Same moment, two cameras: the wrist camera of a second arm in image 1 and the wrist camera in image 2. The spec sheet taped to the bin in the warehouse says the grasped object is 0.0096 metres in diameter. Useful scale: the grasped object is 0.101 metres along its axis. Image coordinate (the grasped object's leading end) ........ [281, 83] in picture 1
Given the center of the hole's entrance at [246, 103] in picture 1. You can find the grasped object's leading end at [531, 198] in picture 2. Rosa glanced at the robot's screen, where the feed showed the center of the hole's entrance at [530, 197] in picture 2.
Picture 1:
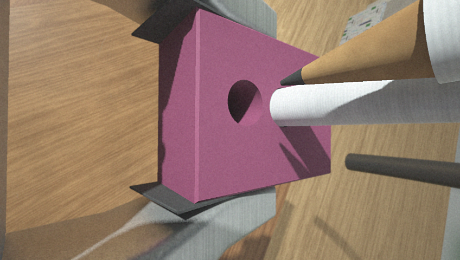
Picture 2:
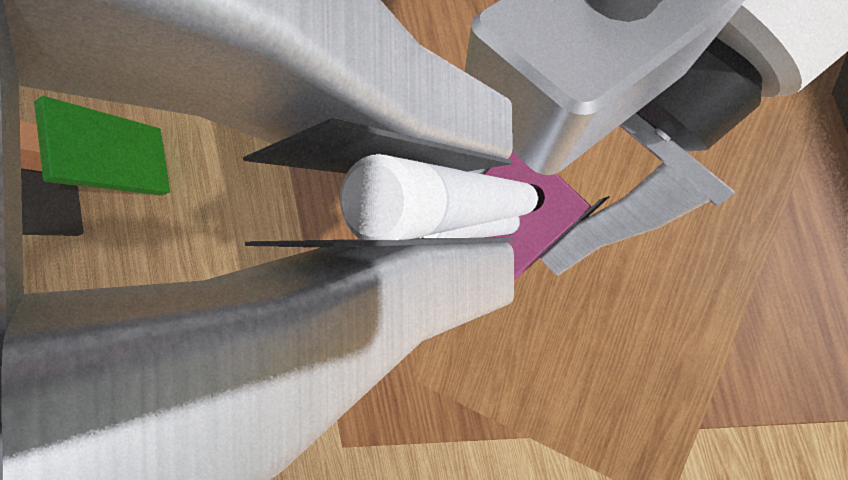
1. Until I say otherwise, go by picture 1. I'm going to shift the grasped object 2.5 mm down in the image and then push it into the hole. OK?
No. Swing the grasped object's tail end 3° down in the image, pivoting on its leading end. Then make that move, and slide it straight in.
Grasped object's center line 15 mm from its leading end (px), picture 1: [384, 51]
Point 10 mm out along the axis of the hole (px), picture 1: [283, 97]
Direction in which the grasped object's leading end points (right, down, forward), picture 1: [-0.61, 0.07, 0.79]
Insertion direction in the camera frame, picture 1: [-0.60, 0.00, 0.80]
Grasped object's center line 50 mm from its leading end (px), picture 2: [494, 199]
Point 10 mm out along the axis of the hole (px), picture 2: [524, 196]
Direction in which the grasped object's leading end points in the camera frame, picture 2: [0.42, -0.10, 0.90]
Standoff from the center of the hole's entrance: 10.6 mm
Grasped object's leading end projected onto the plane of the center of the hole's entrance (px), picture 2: [537, 200]
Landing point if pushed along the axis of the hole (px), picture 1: [242, 92]

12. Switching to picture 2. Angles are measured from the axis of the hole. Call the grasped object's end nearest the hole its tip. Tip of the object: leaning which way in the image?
Left
